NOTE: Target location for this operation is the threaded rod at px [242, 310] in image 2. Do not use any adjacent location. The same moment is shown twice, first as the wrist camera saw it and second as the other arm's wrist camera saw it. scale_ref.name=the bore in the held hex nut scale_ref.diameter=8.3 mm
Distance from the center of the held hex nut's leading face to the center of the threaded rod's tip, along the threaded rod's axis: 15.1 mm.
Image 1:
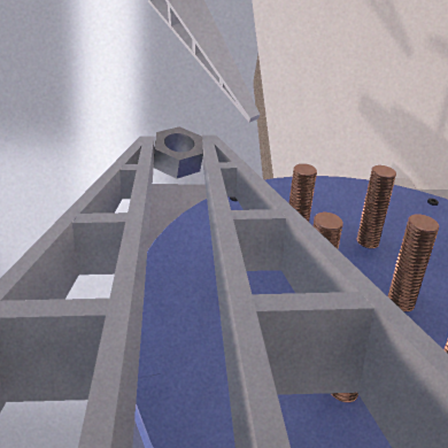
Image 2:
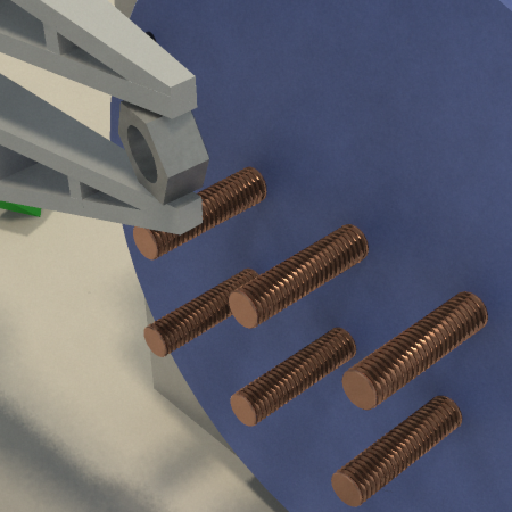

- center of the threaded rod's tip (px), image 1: [328, 219]
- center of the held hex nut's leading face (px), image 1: [176, 161]
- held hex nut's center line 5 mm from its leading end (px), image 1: [178, 147]
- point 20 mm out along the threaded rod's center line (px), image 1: [339, 157]
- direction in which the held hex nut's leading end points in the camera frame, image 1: [-0.12, 0.81, 0.57]
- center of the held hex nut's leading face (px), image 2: [184, 135]
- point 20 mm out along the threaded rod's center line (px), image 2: [158, 361]
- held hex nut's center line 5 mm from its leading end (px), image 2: [153, 149]
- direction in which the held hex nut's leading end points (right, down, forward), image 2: [0.85, -0.47, 0.25]
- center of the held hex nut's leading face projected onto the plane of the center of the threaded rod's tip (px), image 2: [262, 98]
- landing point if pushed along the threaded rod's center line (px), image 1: [176, 207]
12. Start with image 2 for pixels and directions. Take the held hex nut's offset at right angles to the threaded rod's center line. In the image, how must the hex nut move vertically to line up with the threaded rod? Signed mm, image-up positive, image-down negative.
-28.2 mm
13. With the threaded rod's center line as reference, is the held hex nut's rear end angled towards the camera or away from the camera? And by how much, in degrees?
away, 12°
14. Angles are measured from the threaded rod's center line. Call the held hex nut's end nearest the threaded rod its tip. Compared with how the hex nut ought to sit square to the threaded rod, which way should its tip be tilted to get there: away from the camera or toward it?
Away from the camera
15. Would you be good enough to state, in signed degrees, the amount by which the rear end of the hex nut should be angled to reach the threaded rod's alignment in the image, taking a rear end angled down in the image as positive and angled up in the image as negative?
+3°
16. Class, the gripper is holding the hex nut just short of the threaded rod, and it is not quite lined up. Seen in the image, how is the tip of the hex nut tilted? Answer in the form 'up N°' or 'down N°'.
down 3°
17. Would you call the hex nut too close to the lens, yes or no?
Yes
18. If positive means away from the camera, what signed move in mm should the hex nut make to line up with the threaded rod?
+32.8 mm
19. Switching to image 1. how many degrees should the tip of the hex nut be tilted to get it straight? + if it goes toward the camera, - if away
+10°
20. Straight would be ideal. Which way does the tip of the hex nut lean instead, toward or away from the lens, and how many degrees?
Away from the lens, 10°
